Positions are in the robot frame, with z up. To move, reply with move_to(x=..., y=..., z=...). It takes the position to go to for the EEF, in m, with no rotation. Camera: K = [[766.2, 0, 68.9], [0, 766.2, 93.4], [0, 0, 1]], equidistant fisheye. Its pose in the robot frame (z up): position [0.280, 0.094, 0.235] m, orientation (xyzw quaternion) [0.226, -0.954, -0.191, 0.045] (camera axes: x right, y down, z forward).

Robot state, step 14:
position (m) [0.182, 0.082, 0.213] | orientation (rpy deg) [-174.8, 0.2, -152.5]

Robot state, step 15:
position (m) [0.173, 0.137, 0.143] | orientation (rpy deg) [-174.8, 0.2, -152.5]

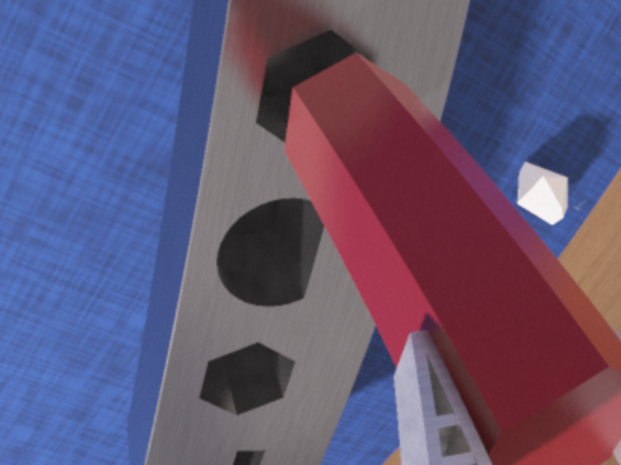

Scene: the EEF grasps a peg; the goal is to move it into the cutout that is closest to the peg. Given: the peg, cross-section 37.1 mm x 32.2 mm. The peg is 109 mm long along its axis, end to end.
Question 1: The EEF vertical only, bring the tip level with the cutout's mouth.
move_to(x=0.173, y=0.137, z=0.132)
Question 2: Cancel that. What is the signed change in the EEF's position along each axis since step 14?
[-0.009, 0.055, -0.070]
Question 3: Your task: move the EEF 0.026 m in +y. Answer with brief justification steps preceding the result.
Now at [0.173, 0.137, 0.143]
Move by [0.000, 0.026, 0.000]
x: 0.173 + 0.000 = 0.173
y: 0.137 + 0.026 = 0.163
z: 0.143 + 0.000 = 0.143
Final answer: move_to(x=0.173, y=0.163, z=0.143)
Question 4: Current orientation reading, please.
[-174.8, 0.2, -152.5]
